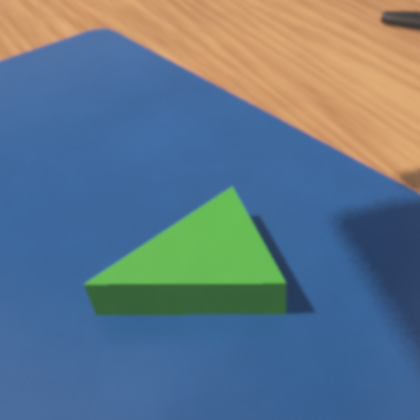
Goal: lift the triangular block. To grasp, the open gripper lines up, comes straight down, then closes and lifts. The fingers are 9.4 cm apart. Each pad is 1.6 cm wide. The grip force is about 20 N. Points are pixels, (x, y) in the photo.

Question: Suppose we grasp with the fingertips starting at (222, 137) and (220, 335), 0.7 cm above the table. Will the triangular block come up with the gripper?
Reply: Yes
